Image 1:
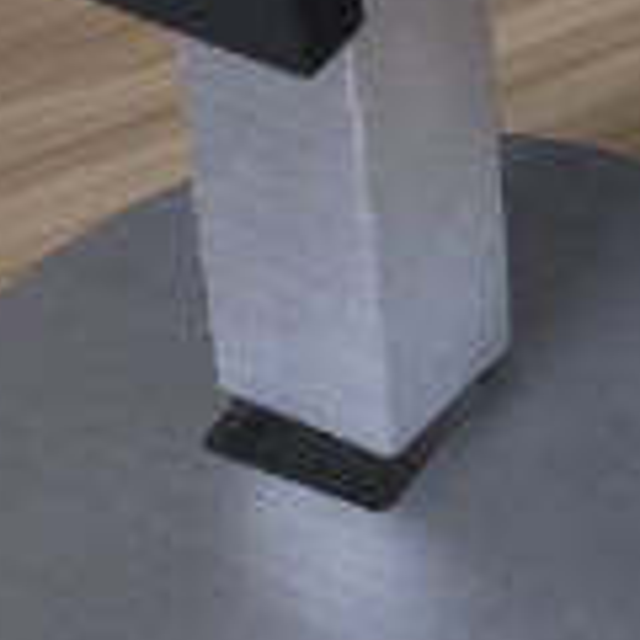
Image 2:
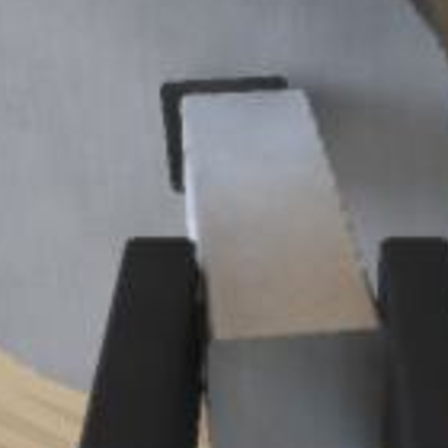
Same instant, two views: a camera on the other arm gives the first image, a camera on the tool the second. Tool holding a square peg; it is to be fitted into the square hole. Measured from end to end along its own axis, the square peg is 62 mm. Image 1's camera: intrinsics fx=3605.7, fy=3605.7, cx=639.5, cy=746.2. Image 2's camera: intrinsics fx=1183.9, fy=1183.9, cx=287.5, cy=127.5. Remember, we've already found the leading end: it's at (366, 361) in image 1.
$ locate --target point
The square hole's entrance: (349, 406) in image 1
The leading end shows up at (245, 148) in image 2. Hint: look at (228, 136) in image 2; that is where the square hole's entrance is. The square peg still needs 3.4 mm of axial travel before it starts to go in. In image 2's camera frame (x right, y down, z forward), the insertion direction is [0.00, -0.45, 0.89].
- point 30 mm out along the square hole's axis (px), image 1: (296, 155)
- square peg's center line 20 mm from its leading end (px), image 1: (347, 177)
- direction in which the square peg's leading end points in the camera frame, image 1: [0.02, 0.70, 0.71]
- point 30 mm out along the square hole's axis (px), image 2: (218, 236)
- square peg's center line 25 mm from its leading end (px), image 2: (262, 231)
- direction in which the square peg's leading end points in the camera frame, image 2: [-0.12, -0.44, 0.89]
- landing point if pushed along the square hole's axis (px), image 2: (245, 138)
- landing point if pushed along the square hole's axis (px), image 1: (371, 387)
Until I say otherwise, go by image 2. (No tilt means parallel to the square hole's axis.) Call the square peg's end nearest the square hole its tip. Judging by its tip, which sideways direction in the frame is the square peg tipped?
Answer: Left
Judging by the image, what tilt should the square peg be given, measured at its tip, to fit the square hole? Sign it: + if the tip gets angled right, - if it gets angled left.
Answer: 7°
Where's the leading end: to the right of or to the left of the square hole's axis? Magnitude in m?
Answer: 0.0028 m right
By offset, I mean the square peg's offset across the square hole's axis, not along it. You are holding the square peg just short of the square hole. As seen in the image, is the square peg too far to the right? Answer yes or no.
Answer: Yes
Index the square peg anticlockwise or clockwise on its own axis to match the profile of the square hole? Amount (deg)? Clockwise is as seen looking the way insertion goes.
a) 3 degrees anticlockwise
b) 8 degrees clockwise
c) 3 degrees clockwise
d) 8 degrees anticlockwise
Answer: a
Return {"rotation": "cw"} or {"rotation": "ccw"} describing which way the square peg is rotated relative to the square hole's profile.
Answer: {"rotation": "cw"}
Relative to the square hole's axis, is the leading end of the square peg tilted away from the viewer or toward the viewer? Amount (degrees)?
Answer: 1 degree away
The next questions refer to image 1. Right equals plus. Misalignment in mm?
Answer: 2.3 mm
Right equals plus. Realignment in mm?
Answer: -2.3 mm
